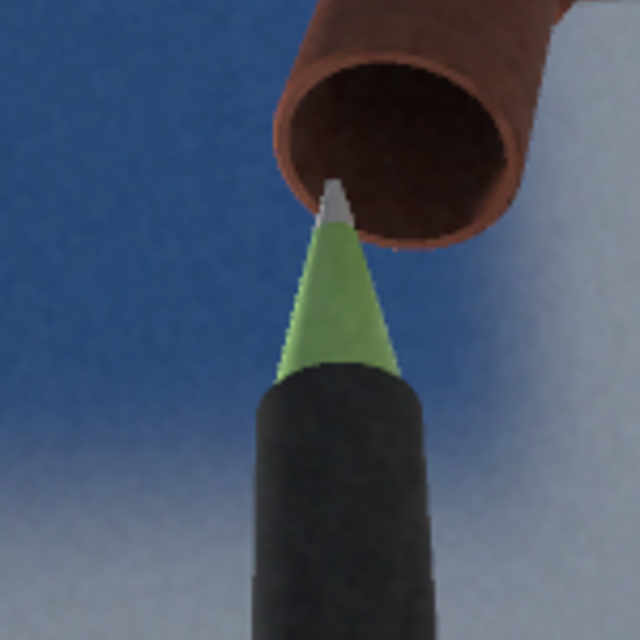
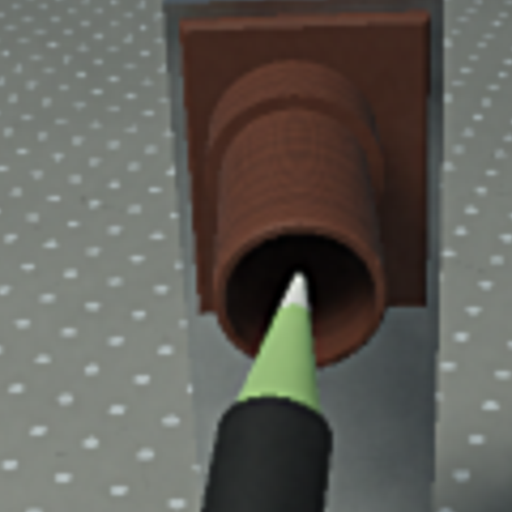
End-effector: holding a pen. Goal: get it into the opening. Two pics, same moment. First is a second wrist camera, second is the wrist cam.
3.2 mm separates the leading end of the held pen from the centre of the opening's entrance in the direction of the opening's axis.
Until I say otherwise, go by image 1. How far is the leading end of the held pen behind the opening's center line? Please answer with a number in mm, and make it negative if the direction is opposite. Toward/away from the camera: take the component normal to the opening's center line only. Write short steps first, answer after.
Image 1: leading end at [333, 184], opening at [396, 154]
Image 2: leading end at [299, 279], opening at [300, 299]
Let g be the gap along the axis, d the offset away from image 1's camera, and s the offset to the right in image 1
s ≈ -3.8 mm
In image 1 it looks 3.5 mm out along the axis: 0.62 g + 0.78 d + 0.02 s = 3.5
In image 2 it looks -2.1 mm out along the axis: 0.51 g - 0.4 d + 0.77 s = -2.1
Solving: g = 3.2 mm, d = 2.0 mm
Answer: 2.0
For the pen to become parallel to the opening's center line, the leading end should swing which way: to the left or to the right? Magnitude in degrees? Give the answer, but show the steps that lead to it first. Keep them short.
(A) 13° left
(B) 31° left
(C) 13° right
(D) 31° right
Leading end at [333, 184]
30 mm back along its center line: [341, 508]
If it were straight, that would be at [237, 478]
The difference has a component of 108.6 px to the right
At about 15.99 px/mm, that's 108.6 / 15.99 = 6.8 mm
Its back end leans asin(6.8 / 30) = 13° that way, so its leading end points to the left
Answer: C
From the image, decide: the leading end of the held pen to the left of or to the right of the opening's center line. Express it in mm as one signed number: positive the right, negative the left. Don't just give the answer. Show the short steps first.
Leading end at [333, 184], opening at [396, 154]
Gap along the axis ≈ 3.2 mm
Pushed straight in, it lands at [342, 159]
Its miss has a component of 50.7 px to the left
Scale that way ≈ 13.2 px/mm
Offset = 50.7 / 13.2 = 3.8 mm
Answer: -3.8
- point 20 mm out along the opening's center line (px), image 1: [345, 331]
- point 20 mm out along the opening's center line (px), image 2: [304, 403]
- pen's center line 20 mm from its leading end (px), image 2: [278, 415]
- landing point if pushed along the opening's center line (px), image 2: [298, 265]
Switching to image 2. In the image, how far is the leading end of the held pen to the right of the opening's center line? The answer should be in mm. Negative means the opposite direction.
0.0
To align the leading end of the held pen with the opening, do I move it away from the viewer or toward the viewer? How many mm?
4.3 mm away
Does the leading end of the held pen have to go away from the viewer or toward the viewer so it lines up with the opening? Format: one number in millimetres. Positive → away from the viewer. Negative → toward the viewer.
4.3
